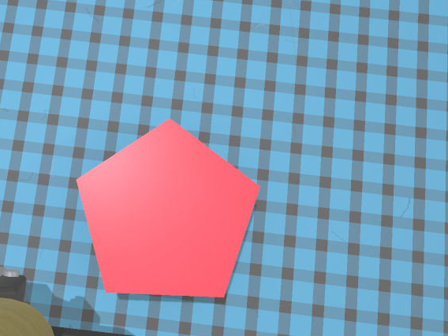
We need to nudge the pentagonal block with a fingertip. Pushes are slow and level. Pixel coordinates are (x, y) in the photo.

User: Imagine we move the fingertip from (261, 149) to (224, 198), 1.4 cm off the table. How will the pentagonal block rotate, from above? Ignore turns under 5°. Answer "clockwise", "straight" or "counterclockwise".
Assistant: clockwise
